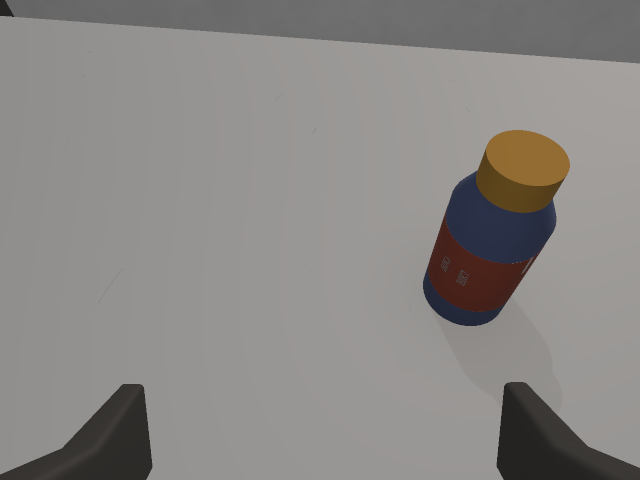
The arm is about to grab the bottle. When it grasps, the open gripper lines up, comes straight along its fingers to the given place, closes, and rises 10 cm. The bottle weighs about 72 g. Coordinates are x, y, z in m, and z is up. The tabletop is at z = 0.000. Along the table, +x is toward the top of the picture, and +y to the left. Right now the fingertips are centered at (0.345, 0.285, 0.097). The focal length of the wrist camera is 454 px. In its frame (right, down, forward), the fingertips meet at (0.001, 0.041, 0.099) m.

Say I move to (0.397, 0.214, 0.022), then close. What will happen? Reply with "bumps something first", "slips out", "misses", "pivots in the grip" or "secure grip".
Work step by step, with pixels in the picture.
Open fingertips: (399, 342) and (584, 341)
Their height above the table: 0.022 m
Way in: clear.
Between the pads: nothing. They close 0.014 m short of it.
Answer: misses

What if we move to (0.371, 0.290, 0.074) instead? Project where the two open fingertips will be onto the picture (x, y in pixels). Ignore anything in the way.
(175, 353) and (437, 352)

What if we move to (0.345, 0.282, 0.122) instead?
(120, 390) and (563, 388)

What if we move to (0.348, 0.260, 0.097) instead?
(261, 410) and (606, 409)

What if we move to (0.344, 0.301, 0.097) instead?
(74, 430) and (426, 429)

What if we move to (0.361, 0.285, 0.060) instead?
(197, 402) and (450, 401)

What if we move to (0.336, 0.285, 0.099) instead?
(136, 467) and (512, 466)
